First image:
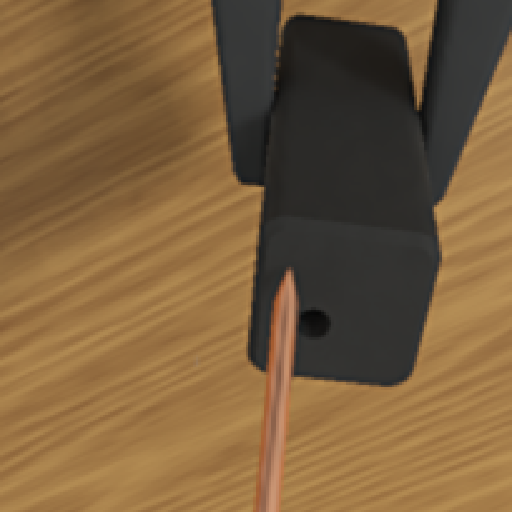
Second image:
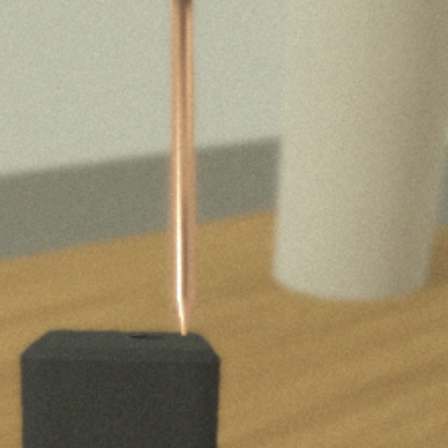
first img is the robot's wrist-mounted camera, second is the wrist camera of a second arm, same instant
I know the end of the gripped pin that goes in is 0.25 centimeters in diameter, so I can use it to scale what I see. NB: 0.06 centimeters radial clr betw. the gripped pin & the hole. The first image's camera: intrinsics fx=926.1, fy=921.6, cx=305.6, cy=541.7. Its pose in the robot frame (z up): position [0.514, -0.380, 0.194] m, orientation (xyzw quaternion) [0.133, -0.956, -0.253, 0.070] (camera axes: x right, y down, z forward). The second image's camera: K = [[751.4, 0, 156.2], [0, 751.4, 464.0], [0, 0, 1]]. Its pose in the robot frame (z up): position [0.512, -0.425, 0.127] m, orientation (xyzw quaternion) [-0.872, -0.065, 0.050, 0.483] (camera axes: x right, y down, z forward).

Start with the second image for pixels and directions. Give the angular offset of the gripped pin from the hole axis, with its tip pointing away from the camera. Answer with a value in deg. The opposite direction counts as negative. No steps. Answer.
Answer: -35

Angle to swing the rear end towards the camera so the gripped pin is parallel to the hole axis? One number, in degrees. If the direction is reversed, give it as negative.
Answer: 35

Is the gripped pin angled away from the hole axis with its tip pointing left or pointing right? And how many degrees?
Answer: Right, 1°

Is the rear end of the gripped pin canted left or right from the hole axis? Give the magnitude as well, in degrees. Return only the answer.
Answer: Left, 1°

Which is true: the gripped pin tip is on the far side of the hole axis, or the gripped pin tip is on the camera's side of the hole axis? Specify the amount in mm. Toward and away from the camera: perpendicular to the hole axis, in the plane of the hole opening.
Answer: Camera's side, 7 mm

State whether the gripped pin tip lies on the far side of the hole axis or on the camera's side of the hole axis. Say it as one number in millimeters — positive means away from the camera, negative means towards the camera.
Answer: -7
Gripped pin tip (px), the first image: (289, 268)
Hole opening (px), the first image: (313, 324)
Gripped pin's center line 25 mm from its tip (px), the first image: (266, 510)
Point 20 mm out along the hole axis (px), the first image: (310, 444)
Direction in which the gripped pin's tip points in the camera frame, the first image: [0.08, -0.98, 0.16]
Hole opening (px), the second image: (148, 337)
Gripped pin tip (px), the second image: (183, 335)
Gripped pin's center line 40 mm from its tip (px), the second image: (182, 20)
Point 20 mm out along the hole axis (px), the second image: (152, 128)
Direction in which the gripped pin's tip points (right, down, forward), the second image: [-0.01, 0.94, -0.33]
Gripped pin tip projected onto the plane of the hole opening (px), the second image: (183, 345)
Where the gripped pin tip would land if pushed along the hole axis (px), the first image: (289, 263)

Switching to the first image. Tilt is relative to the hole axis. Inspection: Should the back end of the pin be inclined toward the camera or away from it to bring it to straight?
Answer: The back end should be inclined 35° toward the camera.

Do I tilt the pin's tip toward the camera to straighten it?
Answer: No.
